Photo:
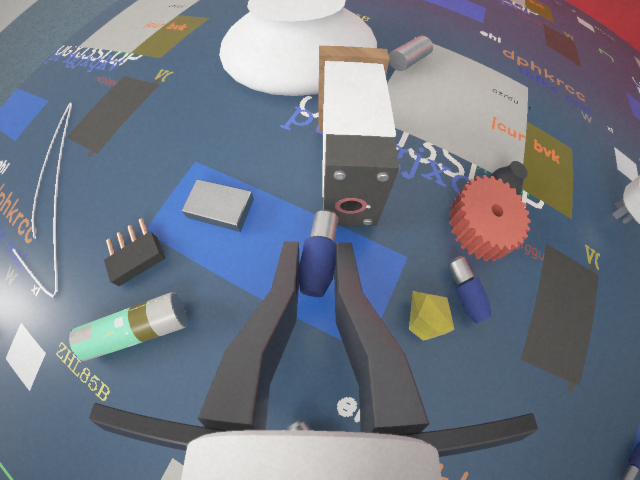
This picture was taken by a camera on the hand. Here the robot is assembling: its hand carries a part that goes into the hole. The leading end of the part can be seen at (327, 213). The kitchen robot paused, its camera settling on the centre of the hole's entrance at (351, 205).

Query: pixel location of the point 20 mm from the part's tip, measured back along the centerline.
(318, 258)
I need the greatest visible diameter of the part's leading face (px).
17
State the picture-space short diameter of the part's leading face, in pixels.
8
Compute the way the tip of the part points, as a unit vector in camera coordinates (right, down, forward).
[0.18, -0.91, 0.38]
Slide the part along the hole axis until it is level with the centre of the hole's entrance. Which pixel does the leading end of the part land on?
(327, 193)
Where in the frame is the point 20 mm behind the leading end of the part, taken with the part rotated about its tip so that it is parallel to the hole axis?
(326, 259)
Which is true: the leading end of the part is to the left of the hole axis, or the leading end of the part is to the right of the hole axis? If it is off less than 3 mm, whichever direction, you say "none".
Left
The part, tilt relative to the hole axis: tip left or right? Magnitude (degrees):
9 deg right
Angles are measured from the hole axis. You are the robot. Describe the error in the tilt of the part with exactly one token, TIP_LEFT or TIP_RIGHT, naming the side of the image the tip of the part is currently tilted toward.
TIP_RIGHT
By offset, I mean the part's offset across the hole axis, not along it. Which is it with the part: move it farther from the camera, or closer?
Move it farther from the camera, 11.4 mm.
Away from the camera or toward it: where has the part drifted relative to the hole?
Toward it
